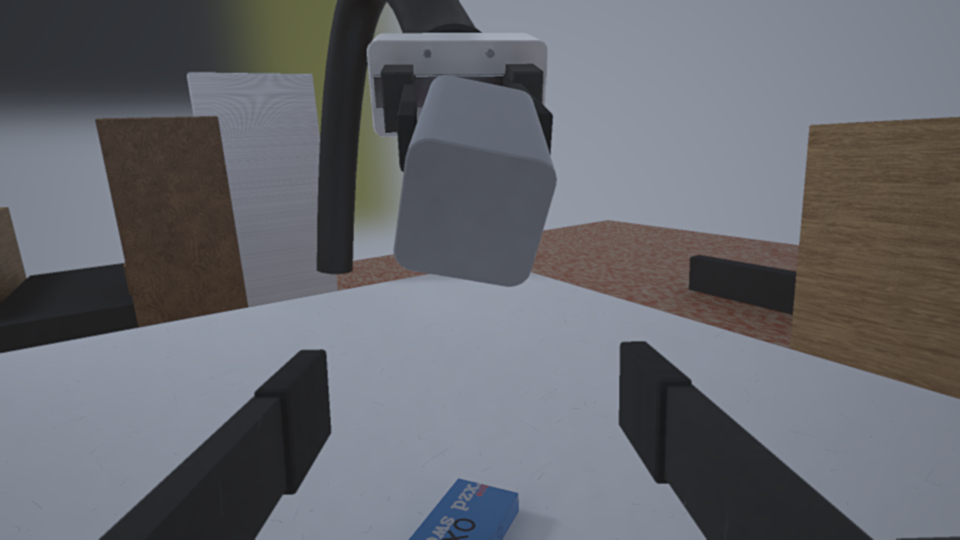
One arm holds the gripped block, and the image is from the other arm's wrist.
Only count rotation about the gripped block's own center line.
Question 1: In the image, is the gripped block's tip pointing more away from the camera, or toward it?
Toward
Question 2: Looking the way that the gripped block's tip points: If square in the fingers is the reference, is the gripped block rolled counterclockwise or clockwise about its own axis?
Counterclockwise
